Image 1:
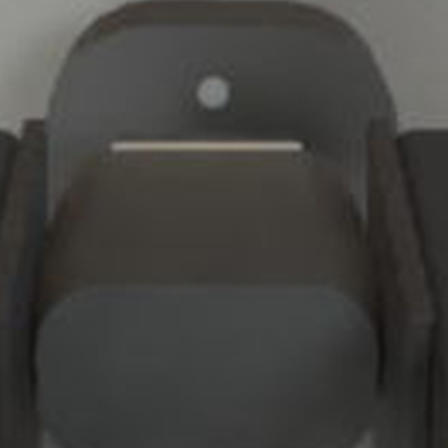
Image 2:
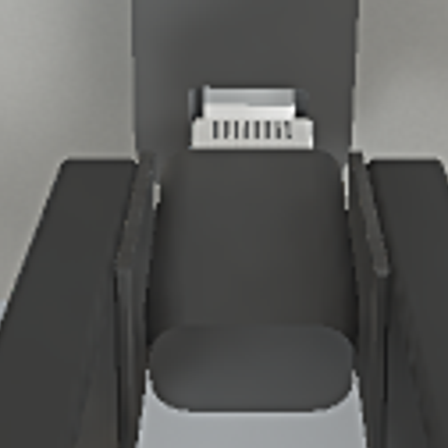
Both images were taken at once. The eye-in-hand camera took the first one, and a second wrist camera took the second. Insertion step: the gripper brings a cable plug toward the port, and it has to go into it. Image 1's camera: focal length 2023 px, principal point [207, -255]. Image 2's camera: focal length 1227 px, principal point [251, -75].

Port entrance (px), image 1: [211, 186]
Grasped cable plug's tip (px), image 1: [207, 193]
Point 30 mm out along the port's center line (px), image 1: [212, 330]
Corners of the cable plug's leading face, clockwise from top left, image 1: [111, 142], [302, 142], [302, 245], [111, 245]
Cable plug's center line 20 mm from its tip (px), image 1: [207, 287]
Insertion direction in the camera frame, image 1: [0.00, -0.04, 1.00]
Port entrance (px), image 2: [249, 117]
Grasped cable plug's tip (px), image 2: [251, 146]
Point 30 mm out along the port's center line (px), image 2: [248, 293]
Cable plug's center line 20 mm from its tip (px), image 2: [251, 262]
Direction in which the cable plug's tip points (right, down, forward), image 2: [0.00, -0.37, 0.93]
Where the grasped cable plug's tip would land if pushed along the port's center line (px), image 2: [251, 123]
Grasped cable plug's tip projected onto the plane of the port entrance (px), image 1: [207, 175]

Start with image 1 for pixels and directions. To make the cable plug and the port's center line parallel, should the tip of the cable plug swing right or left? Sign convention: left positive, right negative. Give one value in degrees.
0

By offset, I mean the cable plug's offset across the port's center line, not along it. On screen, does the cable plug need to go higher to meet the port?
No

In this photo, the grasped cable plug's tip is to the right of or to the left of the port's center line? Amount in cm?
Left, 0.03 cm

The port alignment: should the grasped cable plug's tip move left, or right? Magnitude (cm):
Right, 0.03 cm

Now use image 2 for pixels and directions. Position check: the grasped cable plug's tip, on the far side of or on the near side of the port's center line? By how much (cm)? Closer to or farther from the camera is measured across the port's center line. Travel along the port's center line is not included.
Far side, 0.07 cm

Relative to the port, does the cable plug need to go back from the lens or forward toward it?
Forward toward the lens, 0.7 mm.
